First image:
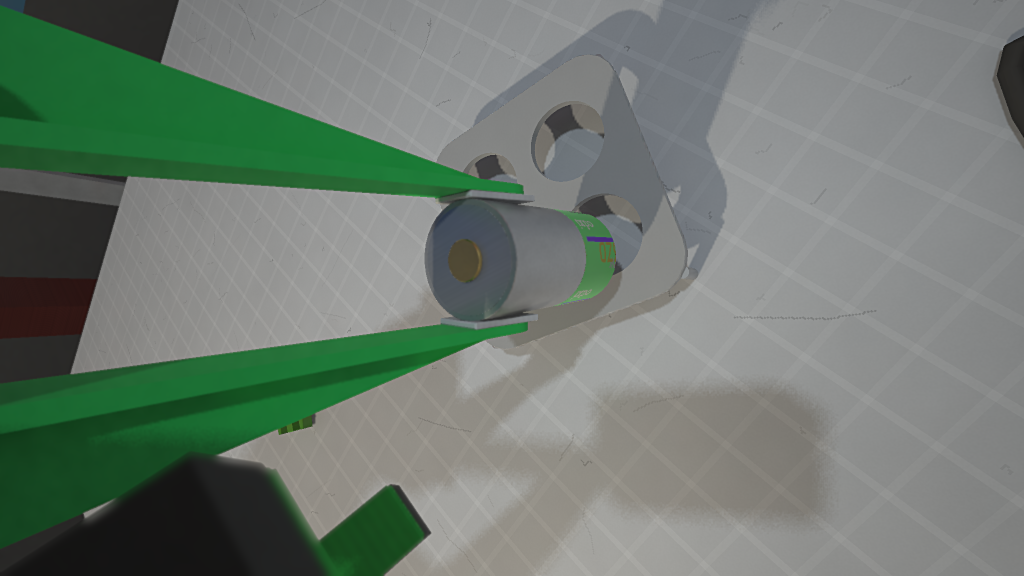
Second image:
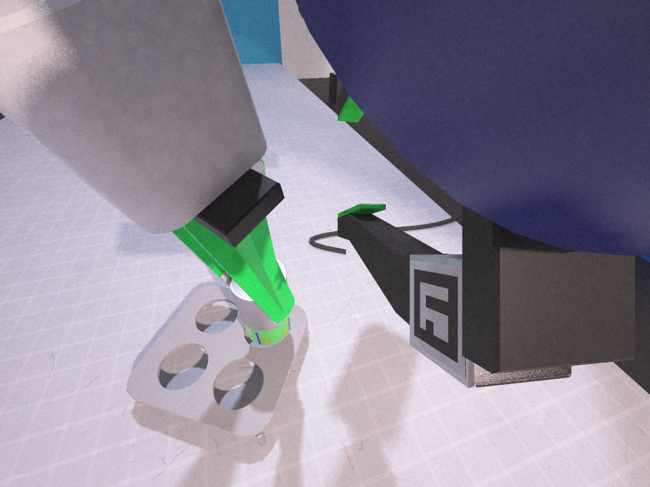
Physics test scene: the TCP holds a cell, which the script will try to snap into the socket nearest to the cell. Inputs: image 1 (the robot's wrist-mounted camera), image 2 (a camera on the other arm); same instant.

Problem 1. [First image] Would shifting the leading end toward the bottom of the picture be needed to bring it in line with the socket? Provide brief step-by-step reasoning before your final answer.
Leading end at (575, 256), socket at (600, 235)
Gap along the axis ≈ 19.4 mm
Pushed straight in, it lands at (594, 260)
Its miss has a component of 25.6 px toward the bottom of the picture
Scale that way ≈ 2.46 px/mm
Offset = 25.6 / 2.46 = 10.4 mm
Final answer: No
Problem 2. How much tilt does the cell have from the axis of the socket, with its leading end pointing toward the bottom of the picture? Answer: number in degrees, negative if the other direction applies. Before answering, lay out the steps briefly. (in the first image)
Leading end at (575, 256)
50 mm back along its center line: (492, 259)
If it were straight, that would be at (503, 244)
The difference has a component of 18.0 px toward the bottom of the picture
At about 3.52 px/mm, that's 18.0 / 3.52 = 5.1 mm
Its rear end leans asin(5.1 / 50) = 6° that way, so its leading end points toward the top of the picture
Final answer: -6
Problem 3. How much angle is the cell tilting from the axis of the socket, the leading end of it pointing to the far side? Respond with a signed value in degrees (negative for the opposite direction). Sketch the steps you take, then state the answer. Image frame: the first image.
If it were straight, the cell would be seen about 24° from end-on
It's seen about 28° from end-on
Its rear end leans 28 - 24 = 4° to the far side, so its leading end points to the near side
Final answer: -4
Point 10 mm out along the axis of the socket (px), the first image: (591, 232)
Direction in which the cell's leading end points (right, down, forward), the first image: [0.59, -0.07, 0.81]
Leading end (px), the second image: (269, 323)
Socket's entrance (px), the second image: (265, 328)
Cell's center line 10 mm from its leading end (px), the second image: (267, 317)
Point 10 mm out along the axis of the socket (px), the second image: (263, 321)
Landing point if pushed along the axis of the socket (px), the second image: (271, 337)
